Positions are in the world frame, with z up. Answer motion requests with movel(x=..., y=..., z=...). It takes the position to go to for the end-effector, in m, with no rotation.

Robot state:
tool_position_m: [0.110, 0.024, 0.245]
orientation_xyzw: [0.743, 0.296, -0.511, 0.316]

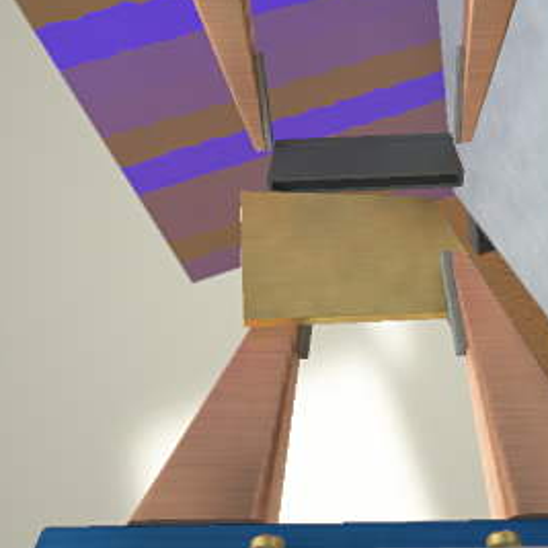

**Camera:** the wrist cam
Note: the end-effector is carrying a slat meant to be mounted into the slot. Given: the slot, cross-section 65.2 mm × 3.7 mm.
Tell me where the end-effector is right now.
[0.110, 0.024, 0.245]
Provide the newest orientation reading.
[0.743, 0.296, -0.511, 0.316]
